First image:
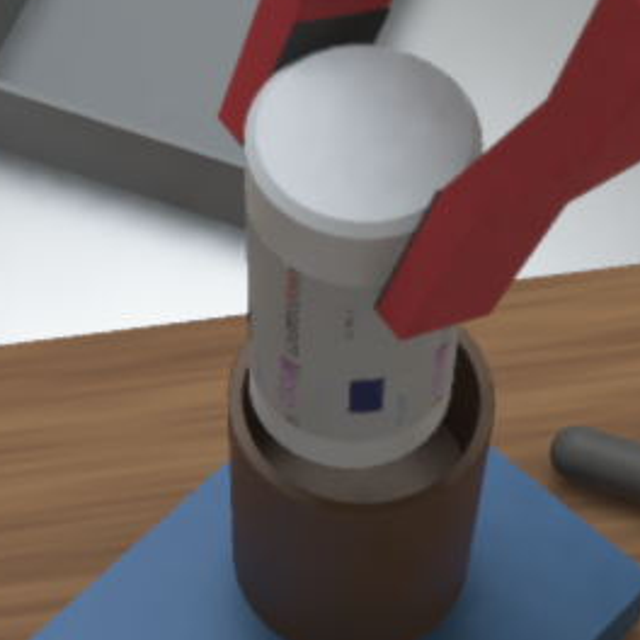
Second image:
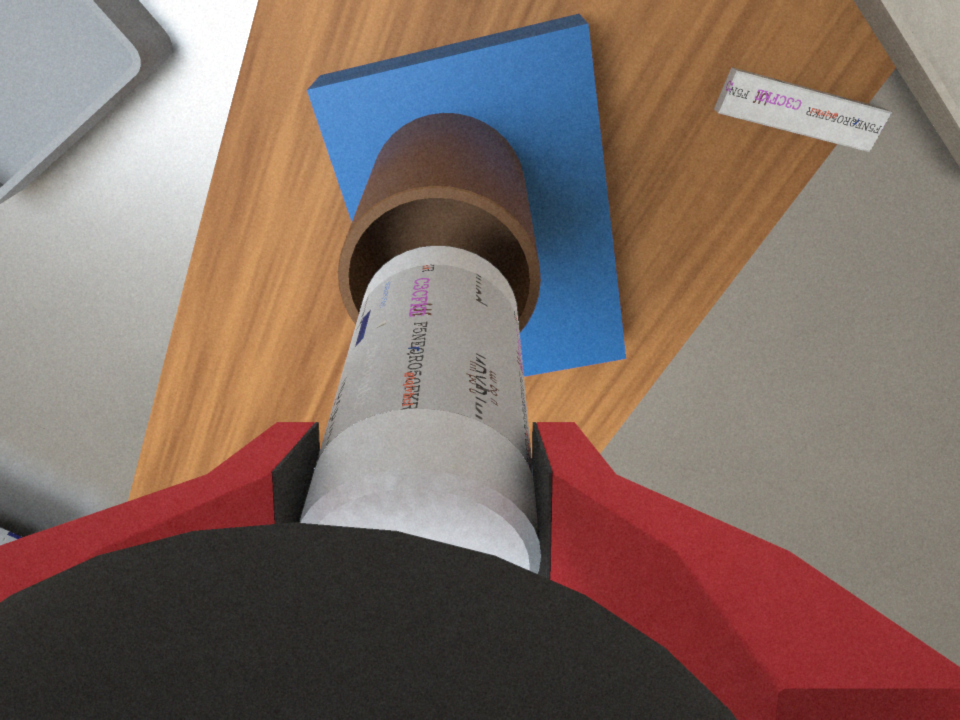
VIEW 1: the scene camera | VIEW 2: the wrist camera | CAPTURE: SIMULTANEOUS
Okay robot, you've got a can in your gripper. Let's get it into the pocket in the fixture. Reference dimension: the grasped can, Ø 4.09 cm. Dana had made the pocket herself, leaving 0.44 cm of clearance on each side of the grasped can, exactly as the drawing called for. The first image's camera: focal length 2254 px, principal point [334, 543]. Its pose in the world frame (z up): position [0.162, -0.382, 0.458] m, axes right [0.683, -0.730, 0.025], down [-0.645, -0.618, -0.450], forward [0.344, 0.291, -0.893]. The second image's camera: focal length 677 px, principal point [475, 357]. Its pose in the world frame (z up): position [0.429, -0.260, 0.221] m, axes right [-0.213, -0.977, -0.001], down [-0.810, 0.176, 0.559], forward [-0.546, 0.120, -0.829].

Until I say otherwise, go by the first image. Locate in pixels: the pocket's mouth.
[361, 396]
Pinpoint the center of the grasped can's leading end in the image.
[349, 384]
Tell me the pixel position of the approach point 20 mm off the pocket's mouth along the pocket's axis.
[364, 346]
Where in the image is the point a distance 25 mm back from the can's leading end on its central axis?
[353, 318]
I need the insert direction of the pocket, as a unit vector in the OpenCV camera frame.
[-0.02, 0.45, 0.89]
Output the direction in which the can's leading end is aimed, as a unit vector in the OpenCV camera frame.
[-0.02, 0.45, 0.89]
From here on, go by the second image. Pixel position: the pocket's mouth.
[439, 284]
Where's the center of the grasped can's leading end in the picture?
[440, 313]
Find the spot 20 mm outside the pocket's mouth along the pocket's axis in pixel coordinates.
[435, 322]
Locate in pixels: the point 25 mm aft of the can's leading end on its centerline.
[435, 366]
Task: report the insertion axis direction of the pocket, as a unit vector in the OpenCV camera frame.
[0.00, -0.56, 0.83]
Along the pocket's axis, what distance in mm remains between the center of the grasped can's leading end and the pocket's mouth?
9.2 mm
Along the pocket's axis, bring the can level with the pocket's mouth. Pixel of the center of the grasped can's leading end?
[441, 296]
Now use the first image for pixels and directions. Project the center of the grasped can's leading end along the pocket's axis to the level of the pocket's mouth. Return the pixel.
[348, 407]
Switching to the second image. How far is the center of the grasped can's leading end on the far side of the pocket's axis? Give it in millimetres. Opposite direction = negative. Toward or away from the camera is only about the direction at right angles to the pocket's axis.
3.6
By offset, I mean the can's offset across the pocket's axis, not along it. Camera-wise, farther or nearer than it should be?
Farther
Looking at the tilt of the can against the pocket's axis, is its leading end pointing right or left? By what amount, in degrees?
0°
